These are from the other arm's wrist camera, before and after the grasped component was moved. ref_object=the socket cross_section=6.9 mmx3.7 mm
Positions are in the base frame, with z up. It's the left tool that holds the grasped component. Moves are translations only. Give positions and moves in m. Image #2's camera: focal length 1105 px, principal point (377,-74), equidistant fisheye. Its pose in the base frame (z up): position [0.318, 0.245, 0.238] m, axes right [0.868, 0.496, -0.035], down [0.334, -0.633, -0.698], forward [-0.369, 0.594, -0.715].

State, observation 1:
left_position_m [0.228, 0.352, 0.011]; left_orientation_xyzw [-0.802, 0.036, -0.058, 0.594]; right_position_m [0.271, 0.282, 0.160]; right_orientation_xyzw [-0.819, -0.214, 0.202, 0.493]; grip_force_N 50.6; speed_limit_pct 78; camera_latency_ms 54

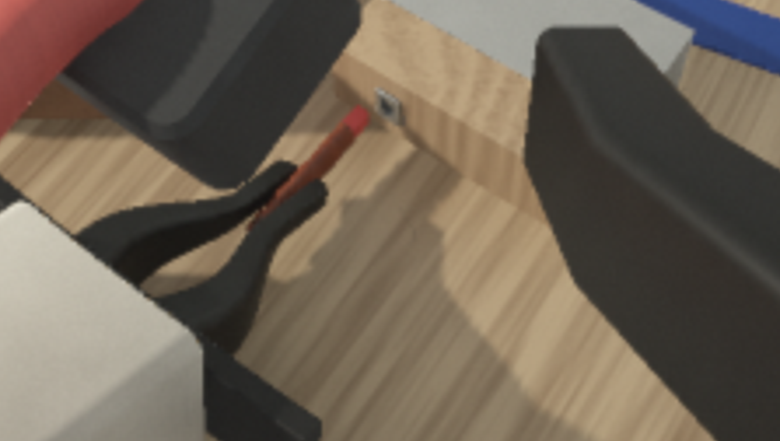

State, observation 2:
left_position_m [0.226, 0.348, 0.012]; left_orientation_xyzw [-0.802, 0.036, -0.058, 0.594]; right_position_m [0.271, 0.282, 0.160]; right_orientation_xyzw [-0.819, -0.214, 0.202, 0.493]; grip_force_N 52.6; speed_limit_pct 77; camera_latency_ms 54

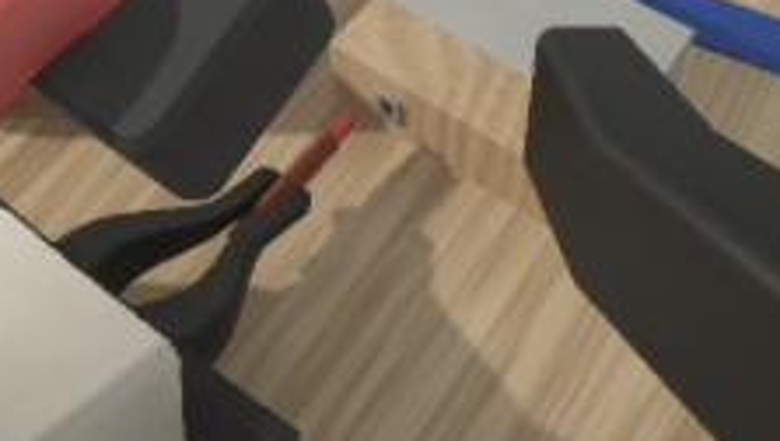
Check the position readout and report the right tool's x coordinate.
0.271 m

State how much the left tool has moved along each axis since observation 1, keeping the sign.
[-0.002, -0.004, 0.001]
